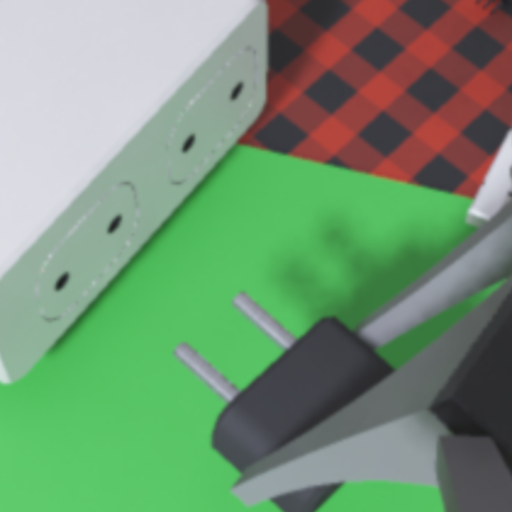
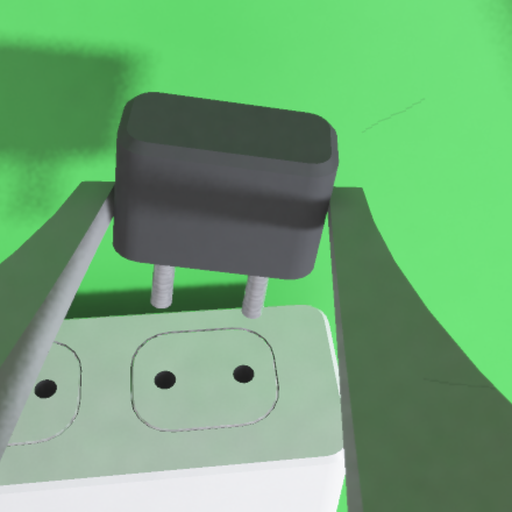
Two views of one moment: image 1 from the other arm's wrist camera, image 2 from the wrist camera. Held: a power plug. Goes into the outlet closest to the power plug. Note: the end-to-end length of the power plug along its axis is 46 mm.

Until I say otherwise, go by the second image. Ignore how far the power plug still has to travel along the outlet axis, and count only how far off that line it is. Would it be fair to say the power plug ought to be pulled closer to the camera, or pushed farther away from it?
pushed

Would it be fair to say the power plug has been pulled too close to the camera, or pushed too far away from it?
pulled

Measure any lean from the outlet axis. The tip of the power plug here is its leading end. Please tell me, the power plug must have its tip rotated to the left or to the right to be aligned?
To the right.

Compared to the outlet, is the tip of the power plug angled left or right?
Left.

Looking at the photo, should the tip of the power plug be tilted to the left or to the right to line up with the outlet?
To the right.

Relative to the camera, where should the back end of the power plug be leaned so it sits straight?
Toward the camera

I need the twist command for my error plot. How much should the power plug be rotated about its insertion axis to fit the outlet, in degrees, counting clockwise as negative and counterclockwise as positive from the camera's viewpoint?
9°

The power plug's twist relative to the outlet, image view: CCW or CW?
CW
